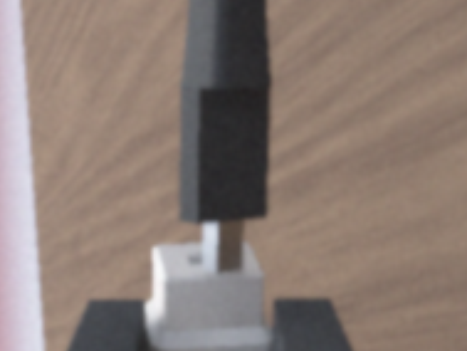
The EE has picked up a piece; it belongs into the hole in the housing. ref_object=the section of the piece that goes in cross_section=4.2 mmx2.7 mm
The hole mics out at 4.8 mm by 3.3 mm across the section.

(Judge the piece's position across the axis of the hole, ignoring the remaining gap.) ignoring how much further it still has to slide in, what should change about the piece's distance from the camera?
make it farther

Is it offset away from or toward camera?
Toward

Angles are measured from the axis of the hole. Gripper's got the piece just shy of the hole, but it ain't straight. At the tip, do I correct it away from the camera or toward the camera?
Away

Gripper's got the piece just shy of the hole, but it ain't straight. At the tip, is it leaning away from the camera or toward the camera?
Toward

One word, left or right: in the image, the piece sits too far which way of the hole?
right

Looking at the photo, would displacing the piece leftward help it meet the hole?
Yes
